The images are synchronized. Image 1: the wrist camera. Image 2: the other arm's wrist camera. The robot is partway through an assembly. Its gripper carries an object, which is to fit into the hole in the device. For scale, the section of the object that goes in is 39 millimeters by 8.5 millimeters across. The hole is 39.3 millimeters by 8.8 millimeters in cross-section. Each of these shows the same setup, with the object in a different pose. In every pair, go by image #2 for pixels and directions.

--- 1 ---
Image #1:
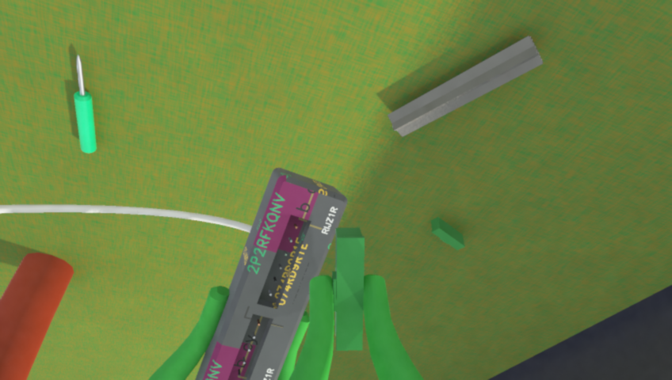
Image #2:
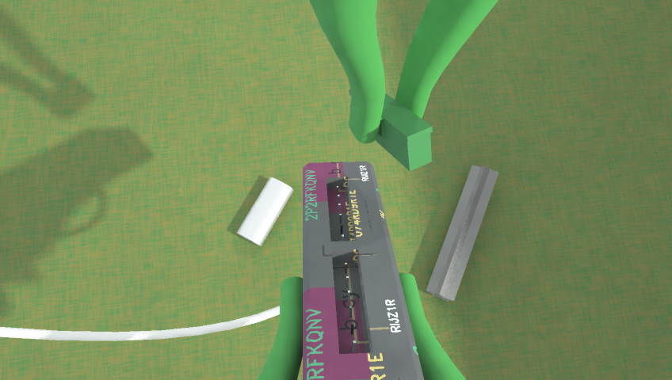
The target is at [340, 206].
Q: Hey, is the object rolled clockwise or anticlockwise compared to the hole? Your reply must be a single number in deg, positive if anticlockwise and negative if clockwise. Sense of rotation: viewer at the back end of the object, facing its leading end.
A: 22
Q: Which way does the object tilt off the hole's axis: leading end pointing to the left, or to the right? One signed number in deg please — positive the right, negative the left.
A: 10
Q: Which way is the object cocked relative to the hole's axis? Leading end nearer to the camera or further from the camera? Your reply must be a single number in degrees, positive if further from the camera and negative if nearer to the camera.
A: 5
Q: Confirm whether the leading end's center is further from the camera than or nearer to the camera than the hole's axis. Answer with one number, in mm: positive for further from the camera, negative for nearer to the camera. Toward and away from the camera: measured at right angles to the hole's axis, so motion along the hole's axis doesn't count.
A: 10

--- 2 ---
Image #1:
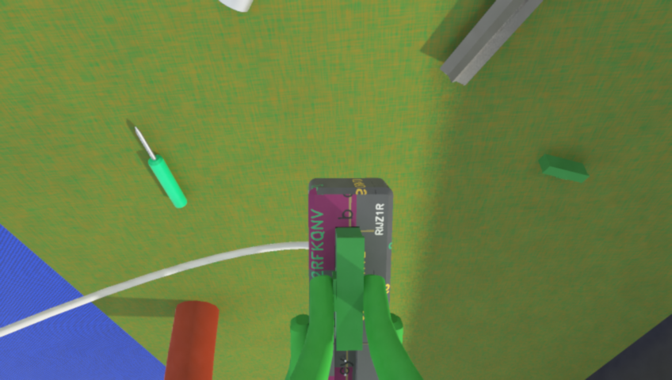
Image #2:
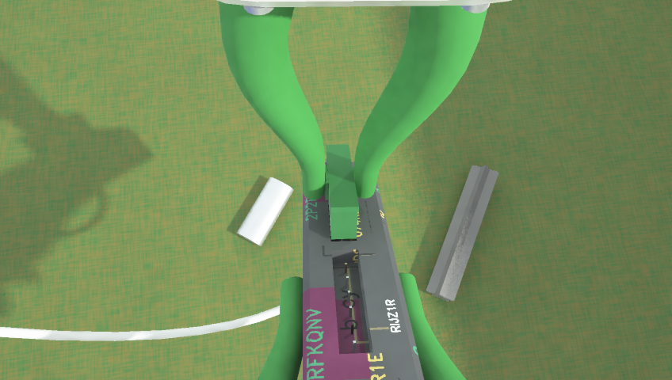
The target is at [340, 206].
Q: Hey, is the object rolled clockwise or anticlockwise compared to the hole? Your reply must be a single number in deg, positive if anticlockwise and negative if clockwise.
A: 0
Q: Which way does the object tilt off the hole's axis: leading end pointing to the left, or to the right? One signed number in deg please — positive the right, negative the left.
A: 0
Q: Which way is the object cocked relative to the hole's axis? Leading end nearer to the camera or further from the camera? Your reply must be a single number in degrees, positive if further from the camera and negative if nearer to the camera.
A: 0
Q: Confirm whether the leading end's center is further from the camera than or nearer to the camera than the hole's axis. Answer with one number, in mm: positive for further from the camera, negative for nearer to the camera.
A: 0
